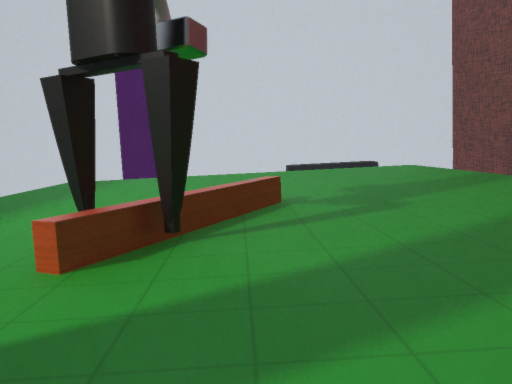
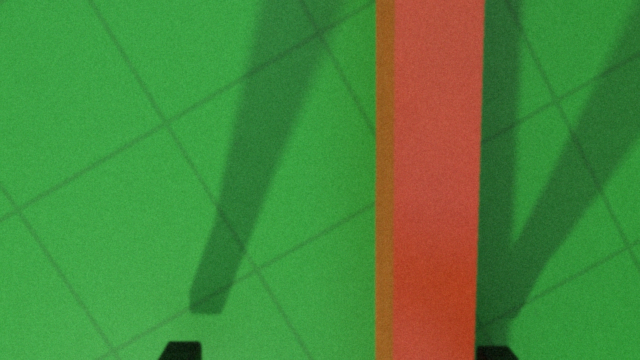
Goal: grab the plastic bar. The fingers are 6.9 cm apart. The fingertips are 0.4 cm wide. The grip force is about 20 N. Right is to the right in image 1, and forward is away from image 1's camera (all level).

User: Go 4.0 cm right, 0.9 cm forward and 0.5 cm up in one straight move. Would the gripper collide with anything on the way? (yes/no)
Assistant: no
